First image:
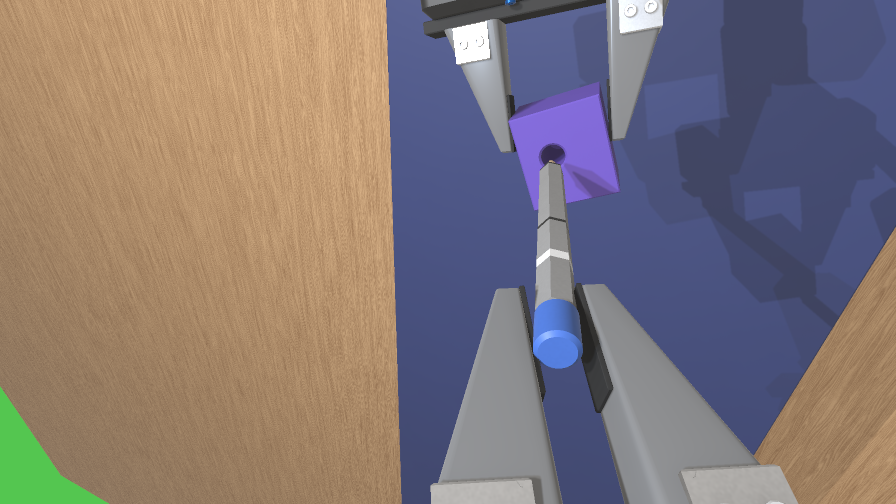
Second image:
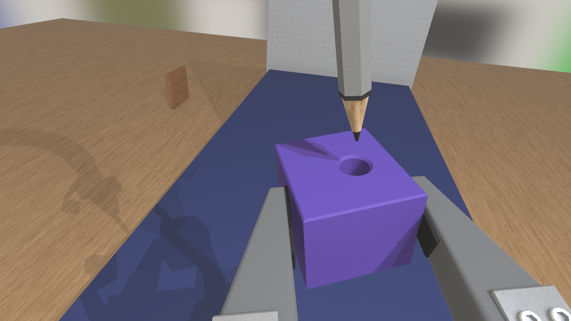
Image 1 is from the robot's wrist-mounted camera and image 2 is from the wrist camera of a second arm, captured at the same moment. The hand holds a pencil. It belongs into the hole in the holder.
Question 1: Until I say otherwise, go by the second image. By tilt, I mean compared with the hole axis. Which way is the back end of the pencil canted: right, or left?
It's canted left.
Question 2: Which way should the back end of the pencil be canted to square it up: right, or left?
It should be canted right.
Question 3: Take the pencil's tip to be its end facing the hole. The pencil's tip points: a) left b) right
b
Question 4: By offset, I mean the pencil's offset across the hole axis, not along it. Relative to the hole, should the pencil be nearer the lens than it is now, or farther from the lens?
Farther
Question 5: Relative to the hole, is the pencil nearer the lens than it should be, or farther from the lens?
Nearer
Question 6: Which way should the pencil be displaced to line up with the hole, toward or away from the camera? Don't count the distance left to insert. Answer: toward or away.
away
